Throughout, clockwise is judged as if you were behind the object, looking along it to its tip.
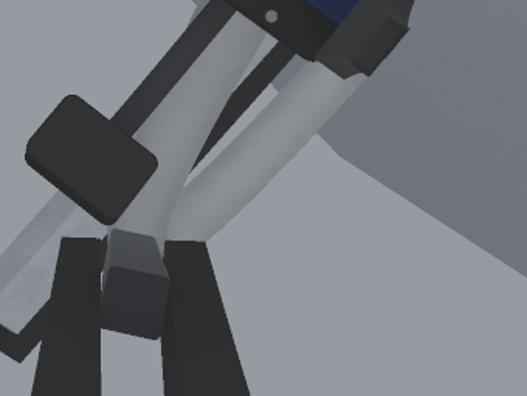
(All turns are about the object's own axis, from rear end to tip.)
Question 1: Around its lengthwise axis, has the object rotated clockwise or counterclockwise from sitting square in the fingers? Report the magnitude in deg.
clockwise, 10°
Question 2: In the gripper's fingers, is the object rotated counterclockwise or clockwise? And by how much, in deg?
clockwise, 10°
